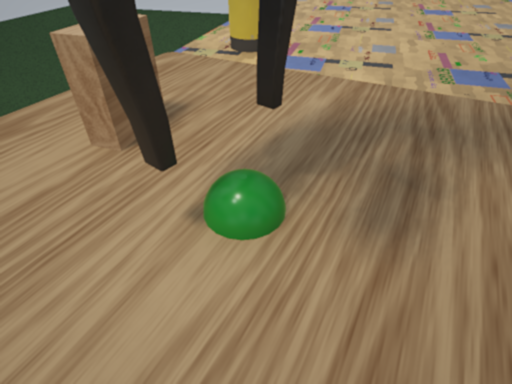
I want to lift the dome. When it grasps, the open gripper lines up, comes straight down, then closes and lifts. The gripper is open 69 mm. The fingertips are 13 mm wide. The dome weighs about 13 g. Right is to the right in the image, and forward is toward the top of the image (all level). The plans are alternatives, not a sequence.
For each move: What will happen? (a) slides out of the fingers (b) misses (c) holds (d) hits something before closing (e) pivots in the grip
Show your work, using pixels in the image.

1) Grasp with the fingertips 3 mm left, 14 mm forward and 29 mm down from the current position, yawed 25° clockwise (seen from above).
Open fingertips: (165, 176) and (273, 148)
Their height above the table: 10 mm
Way in: clear.
Between the pads: nothing. They close 9 mm to the side of it.
Answer: b

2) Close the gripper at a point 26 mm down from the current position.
Open fingertips: (178, 202) and (264, 146)
Their height above the table: 13 mm
Way in: clear.
The fingers overlap it by 5 mm from their tips.
They meet a corner or a slope.
That's too steep for friction to hold.
Answer: a
